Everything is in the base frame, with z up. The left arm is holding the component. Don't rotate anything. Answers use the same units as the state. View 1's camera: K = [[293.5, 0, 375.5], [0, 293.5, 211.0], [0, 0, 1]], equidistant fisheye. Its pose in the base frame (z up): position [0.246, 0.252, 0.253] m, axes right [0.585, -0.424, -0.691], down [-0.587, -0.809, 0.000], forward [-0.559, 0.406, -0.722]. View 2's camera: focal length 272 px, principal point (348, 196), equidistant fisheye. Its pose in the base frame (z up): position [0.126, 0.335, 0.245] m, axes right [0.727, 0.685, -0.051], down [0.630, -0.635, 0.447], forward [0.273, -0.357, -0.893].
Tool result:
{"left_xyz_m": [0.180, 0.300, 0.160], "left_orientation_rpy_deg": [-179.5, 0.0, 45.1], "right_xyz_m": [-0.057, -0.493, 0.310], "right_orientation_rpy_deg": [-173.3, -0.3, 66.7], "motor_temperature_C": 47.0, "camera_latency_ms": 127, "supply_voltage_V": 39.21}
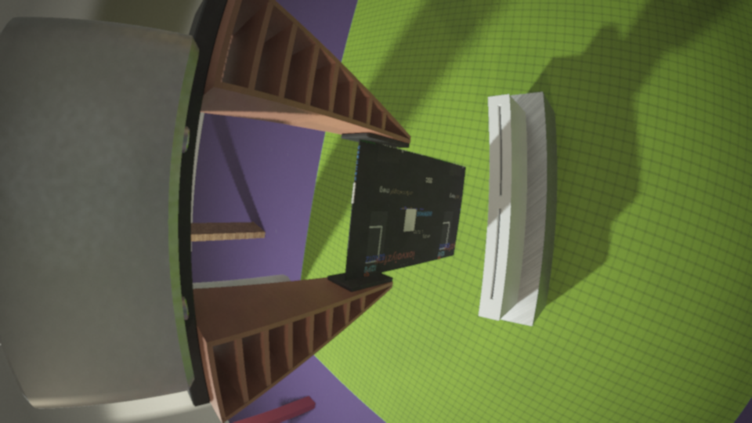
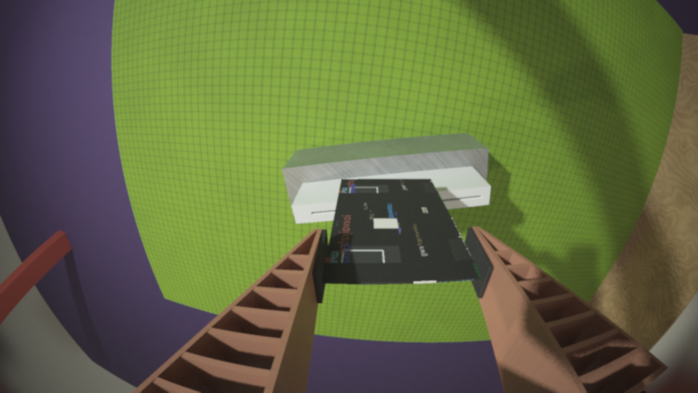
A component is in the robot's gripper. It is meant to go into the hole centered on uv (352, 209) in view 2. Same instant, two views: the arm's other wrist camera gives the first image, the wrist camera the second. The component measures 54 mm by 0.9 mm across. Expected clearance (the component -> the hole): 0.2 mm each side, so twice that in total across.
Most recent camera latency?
127 ms
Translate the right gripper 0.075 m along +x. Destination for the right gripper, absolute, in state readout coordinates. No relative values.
[0.018, -0.493, 0.310]
